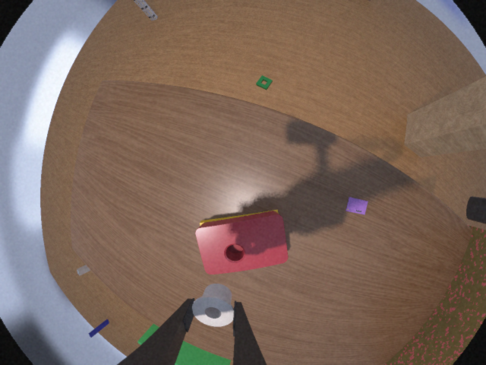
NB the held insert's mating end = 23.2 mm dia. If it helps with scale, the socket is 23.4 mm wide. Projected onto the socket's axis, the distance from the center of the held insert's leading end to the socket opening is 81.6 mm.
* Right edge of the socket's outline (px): (244, 255)
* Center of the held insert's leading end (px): (218, 294)
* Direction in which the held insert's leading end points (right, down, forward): [0.03, 0.00, 1.00]
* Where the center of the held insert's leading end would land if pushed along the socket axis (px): (226, 256)
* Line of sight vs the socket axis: 24°
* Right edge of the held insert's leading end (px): (231, 296)
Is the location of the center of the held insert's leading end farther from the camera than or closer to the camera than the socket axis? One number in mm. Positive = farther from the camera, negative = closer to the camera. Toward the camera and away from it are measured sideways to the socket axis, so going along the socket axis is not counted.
5.9
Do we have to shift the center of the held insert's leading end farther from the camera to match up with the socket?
No
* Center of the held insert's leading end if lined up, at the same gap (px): (230, 291)
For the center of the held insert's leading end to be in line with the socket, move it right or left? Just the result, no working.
Right
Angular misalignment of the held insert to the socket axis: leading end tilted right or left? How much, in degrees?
Right, 2°
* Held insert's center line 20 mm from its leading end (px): (213, 309)
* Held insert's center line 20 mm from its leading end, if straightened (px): (214, 309)
